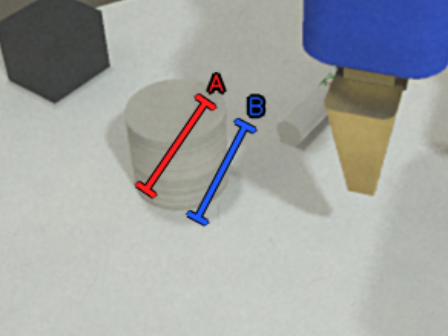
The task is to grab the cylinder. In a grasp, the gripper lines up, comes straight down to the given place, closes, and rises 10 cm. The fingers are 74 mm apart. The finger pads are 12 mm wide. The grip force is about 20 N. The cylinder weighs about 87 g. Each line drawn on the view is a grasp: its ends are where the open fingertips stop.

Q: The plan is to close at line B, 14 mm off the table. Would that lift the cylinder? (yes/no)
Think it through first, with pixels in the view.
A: Open fingertips: [197, 218] and [245, 125]
Way in: clear.
The fingers overlap it by 33 mm from their tips.
They only catch its edge, so the first finger pushes it aside.
Answer: no
